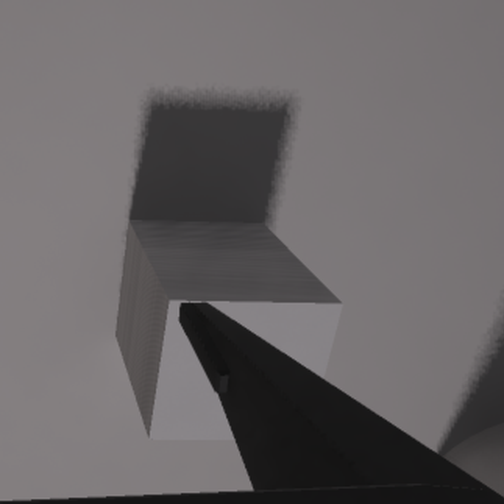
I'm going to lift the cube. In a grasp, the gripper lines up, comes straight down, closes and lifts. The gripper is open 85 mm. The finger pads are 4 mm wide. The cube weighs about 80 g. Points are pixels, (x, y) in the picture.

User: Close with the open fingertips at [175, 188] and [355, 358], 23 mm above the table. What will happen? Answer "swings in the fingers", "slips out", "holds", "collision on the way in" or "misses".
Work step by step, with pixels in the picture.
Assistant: Way in: clear.
The fingers overlap it by 22 mm from their tips.
They meet a corner or a slope.
That's too steep for friction to hold.
Answer: slips out
